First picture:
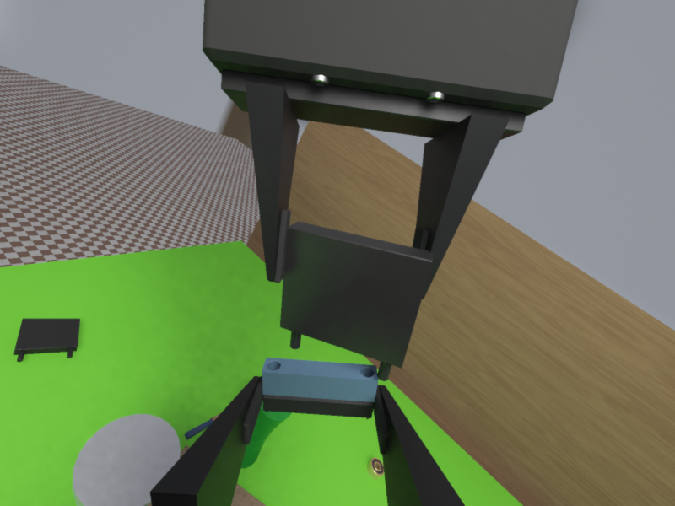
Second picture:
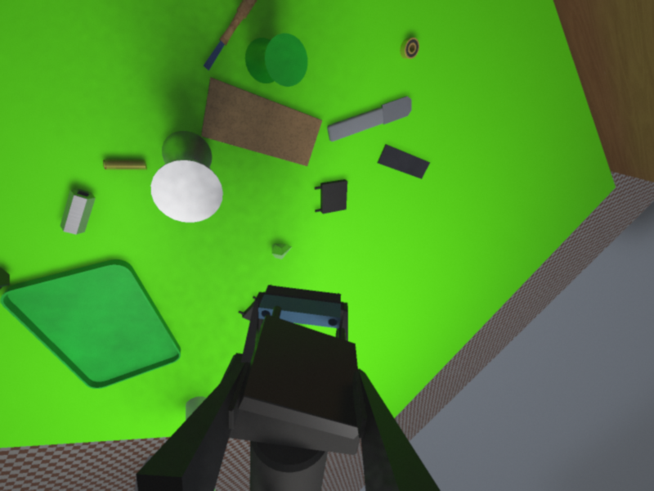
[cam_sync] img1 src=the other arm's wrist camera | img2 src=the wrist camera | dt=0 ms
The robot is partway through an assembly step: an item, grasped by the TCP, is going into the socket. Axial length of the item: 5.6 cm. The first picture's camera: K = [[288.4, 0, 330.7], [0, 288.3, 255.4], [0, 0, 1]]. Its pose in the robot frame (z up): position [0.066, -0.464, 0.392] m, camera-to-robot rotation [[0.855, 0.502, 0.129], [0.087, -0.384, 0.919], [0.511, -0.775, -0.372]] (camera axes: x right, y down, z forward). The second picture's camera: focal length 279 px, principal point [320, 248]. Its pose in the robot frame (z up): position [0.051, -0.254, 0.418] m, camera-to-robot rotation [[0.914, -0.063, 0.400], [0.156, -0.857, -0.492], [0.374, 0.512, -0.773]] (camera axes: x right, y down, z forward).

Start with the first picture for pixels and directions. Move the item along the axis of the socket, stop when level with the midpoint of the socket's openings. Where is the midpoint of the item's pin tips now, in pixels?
[336, 365]
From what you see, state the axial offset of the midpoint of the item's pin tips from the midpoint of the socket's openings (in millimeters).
2.1 mm
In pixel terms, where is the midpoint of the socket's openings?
[320, 368]
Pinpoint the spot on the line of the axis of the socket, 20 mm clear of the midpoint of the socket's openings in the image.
[323, 329]
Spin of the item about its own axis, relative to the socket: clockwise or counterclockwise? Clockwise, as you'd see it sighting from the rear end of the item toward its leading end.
clockwise
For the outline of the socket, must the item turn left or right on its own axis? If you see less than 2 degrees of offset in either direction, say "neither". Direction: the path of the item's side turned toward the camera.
right
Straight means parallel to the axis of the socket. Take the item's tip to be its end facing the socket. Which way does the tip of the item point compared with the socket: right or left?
Left
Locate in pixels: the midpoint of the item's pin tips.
[337, 361]
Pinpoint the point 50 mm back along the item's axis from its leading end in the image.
[355, 253]
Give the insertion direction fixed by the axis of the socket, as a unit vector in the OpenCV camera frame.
[-0.07, 0.92, 0.39]
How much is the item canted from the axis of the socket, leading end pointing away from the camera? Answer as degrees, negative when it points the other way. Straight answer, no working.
0
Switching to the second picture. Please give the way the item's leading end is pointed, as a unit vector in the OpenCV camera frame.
[0.03, -0.49, 0.87]
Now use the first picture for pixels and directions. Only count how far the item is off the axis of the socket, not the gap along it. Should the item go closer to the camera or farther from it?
Closer
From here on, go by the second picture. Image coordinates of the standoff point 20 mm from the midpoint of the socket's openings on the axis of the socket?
[293, 345]
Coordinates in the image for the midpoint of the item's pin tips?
[310, 319]
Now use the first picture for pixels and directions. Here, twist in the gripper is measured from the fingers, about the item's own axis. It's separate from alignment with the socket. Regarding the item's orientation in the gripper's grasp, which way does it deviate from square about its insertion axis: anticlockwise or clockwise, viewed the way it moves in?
Clockwise
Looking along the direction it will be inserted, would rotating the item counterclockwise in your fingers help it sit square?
Yes
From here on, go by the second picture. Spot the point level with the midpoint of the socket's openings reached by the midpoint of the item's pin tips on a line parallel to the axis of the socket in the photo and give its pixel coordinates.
[310, 316]
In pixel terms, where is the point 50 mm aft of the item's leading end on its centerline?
[303, 405]
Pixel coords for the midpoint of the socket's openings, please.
[299, 318]
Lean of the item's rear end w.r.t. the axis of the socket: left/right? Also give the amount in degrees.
right, 3 degrees
